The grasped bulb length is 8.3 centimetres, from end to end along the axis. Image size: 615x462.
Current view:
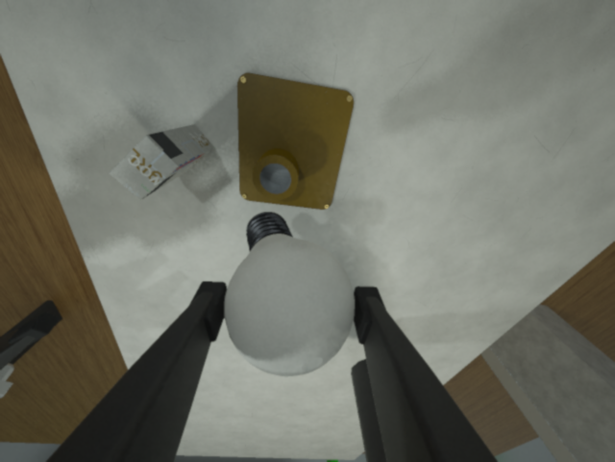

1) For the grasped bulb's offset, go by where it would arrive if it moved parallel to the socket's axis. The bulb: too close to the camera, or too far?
Too far
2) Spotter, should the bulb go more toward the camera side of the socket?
Yes
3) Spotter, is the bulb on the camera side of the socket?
No
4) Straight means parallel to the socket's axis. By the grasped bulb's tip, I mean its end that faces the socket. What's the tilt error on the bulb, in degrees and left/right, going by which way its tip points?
17° left
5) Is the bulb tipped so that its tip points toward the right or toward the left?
Its tip points toward the left.
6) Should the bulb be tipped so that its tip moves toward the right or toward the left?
Its tip should move toward the right.
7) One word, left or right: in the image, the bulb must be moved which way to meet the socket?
left
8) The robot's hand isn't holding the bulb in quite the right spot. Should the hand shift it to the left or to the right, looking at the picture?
It should shift it to the left.
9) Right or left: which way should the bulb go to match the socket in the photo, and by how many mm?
Left, 3.7 mm
